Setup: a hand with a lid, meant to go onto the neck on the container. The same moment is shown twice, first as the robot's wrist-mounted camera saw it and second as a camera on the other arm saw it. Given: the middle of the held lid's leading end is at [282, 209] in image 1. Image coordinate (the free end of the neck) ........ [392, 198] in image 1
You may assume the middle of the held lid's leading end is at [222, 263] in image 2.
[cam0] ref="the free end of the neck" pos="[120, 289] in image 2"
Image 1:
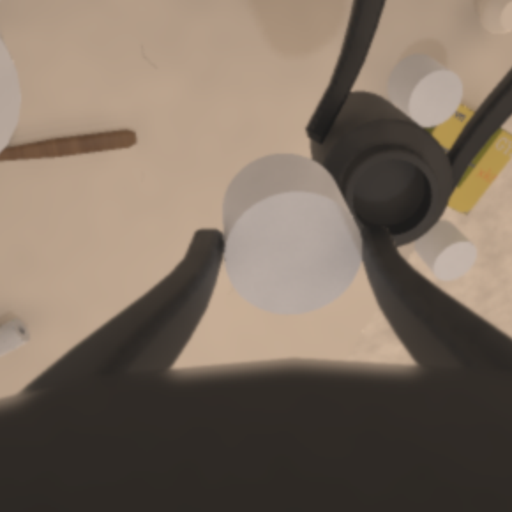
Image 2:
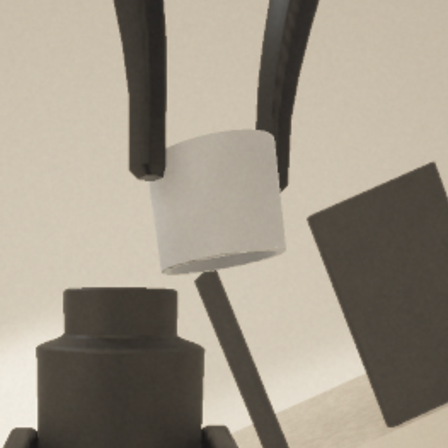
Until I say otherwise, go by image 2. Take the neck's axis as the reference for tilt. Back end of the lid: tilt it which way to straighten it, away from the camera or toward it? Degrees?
Toward the camera, 2°
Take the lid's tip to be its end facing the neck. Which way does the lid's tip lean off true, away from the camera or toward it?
Toward
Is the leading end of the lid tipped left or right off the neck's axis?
Right
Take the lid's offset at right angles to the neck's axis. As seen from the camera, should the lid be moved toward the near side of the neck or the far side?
near
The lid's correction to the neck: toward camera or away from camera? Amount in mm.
Toward camera, 18 mm.
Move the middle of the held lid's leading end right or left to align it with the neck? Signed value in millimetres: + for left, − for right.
25
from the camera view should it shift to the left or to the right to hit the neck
to the left
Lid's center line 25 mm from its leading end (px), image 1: [293, 253]
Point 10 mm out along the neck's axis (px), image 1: [398, 208]
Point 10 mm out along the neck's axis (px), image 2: [121, 244]
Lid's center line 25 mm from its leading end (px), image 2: [209, 159]
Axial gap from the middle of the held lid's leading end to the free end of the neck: 7 mm
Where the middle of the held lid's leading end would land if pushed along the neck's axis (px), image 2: [221, 292]
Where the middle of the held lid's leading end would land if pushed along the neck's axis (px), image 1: [282, 202]
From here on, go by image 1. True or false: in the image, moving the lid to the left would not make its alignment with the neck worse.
False
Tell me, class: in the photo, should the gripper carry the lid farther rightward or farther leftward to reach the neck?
It should carry it farther rightward.
